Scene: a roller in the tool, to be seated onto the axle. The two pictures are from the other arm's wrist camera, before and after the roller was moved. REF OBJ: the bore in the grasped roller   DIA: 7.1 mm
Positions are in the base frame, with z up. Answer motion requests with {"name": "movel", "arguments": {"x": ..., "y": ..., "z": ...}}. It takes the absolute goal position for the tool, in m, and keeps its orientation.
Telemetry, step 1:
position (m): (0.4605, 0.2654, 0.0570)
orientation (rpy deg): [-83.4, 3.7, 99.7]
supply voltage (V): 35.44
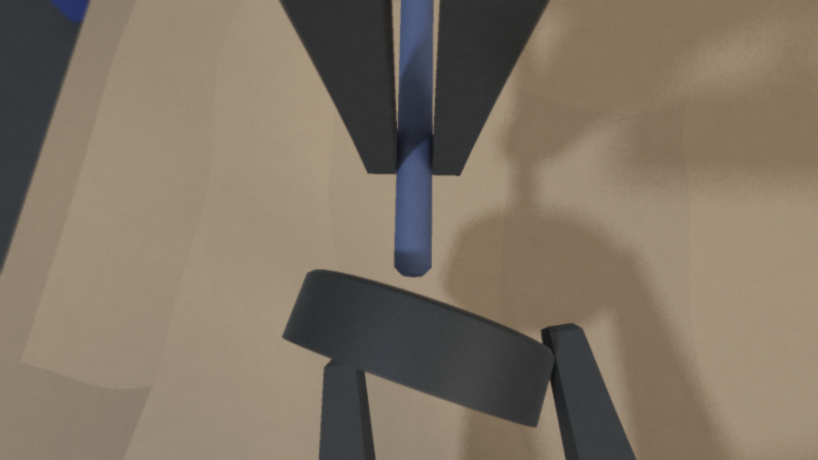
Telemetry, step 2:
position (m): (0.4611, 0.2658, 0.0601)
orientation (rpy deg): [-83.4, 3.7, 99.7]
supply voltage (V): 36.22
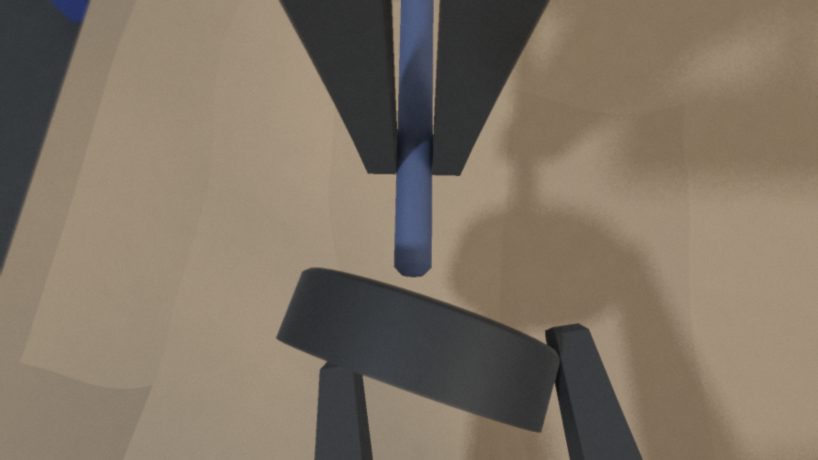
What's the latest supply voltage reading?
36.22 V
